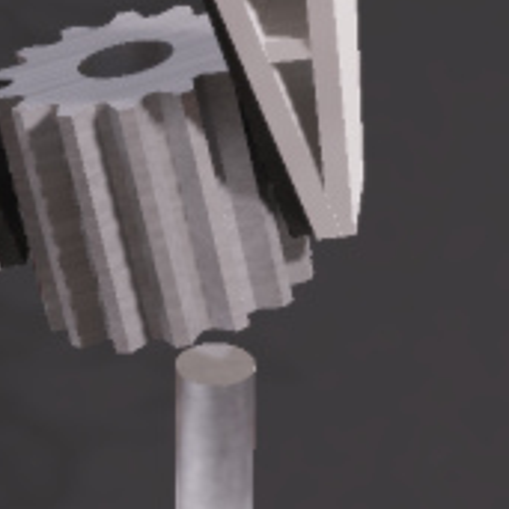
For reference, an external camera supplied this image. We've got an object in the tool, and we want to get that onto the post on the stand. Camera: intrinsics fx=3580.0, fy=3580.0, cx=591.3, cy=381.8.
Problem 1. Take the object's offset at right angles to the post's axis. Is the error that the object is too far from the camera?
No
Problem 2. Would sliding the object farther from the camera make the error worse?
No
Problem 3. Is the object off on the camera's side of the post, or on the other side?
the camera's side
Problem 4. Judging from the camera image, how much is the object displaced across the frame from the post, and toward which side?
3 mm toward the left
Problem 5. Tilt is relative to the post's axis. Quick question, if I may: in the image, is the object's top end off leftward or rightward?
It is off 13° leftward.
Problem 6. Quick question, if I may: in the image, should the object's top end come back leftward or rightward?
It should come back 13° rightward.
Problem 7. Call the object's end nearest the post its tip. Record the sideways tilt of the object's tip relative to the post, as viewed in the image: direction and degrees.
Right, 13°
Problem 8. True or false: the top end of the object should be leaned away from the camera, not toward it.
False
